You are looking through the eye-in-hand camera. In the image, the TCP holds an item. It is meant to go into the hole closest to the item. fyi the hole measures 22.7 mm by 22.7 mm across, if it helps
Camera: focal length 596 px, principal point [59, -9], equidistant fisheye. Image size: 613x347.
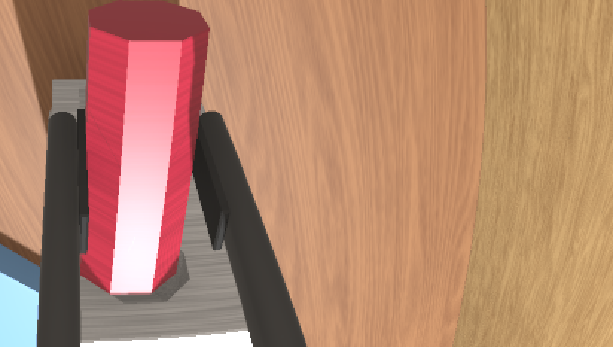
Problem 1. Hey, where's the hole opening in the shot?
[140, 267]

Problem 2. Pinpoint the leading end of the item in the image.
[126, 261]

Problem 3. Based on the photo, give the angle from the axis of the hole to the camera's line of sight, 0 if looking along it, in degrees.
43

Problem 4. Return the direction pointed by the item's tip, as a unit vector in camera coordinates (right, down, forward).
[-0.01, 0.96, 0.30]

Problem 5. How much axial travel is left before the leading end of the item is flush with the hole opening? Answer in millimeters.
5.2 mm

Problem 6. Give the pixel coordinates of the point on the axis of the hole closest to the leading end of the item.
[142, 253]

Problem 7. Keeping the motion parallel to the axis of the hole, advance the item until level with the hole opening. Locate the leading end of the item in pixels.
[125, 276]

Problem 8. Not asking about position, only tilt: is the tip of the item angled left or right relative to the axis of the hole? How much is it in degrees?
1 degree left

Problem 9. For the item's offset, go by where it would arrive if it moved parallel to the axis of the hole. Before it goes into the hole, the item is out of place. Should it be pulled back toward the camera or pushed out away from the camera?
Pushed out

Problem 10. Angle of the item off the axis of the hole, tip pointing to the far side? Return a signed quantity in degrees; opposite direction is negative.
-3

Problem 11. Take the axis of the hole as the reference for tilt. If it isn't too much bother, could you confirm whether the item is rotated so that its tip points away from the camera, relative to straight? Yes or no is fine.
No
